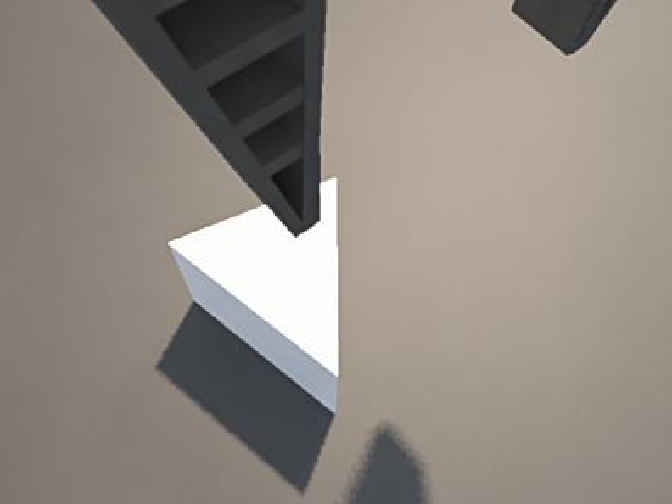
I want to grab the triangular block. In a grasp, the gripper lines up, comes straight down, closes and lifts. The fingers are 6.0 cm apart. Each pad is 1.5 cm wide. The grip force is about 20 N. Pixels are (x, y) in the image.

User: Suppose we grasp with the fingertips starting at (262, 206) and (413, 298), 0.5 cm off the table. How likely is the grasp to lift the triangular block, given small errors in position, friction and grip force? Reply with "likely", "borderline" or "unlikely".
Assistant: borderline
